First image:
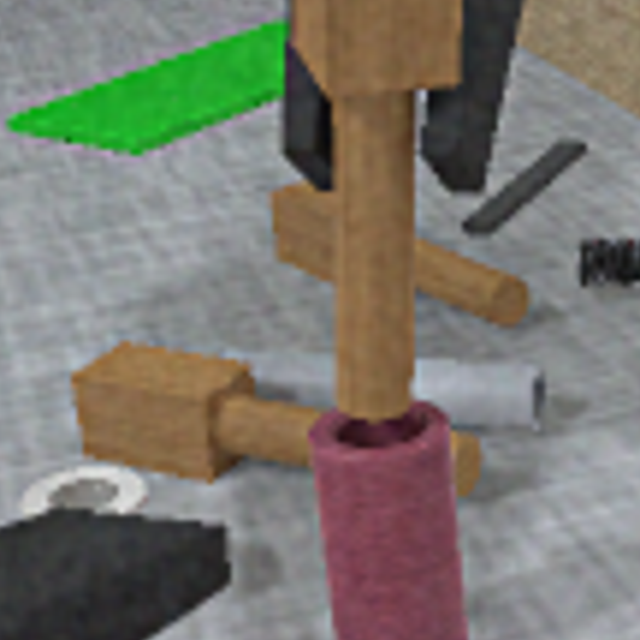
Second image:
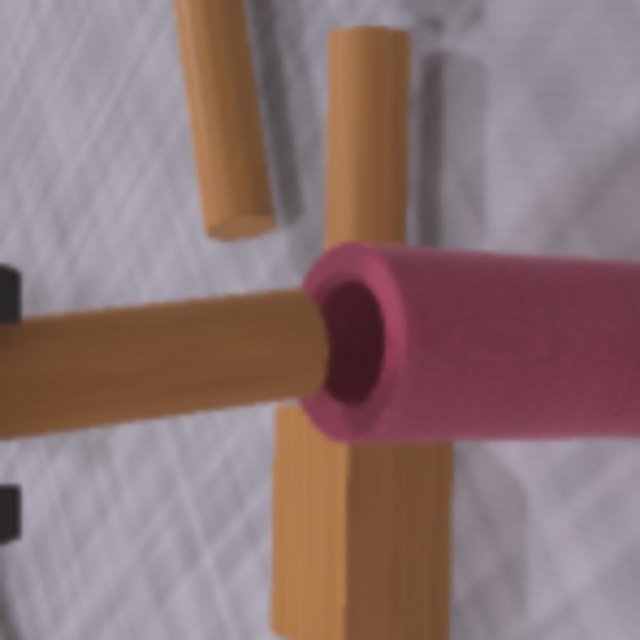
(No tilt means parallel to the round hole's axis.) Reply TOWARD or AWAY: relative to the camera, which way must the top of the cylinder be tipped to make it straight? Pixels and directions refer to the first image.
AWAY
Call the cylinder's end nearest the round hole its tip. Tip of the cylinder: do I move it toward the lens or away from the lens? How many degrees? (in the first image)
Toward the lens, 7°
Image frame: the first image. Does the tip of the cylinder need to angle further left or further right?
Further right
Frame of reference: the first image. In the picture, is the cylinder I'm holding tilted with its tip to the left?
Yes
